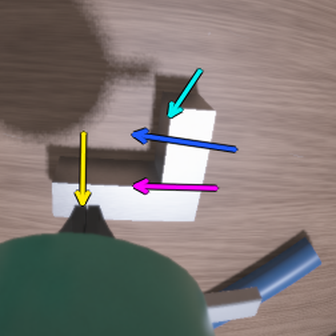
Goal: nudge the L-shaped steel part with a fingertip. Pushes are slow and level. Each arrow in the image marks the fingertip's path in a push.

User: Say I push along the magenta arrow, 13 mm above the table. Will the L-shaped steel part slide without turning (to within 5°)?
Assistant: No.
